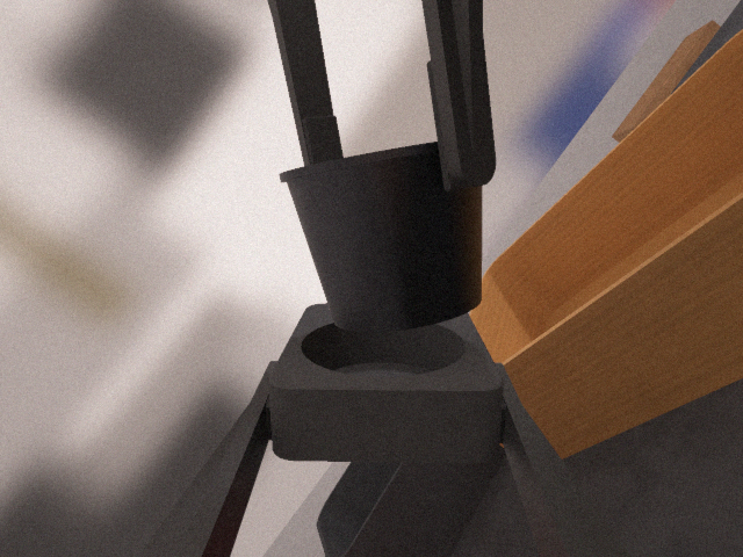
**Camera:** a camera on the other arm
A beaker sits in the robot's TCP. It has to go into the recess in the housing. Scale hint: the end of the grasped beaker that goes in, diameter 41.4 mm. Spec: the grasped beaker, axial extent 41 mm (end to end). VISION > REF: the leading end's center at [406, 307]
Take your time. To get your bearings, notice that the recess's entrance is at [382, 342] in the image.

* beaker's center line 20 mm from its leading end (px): [395, 236]
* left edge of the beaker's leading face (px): [334, 318]
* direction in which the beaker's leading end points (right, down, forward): [0.17, 0.97, 0.19]
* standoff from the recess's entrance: 11.5 mm
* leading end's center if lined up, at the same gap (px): [383, 304]
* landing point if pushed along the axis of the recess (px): [406, 345]
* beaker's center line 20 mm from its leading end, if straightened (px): [407, 236]
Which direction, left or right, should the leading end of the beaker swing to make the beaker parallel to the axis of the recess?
left
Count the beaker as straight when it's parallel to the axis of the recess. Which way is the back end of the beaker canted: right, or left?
It's canted left.
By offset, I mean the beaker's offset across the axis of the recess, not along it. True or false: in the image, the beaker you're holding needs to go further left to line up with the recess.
True
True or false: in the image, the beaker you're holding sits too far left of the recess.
False
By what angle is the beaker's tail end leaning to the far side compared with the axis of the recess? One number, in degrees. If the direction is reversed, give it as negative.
2
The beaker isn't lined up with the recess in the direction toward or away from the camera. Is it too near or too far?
Too near
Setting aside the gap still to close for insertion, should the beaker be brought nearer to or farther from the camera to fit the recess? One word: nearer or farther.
farther
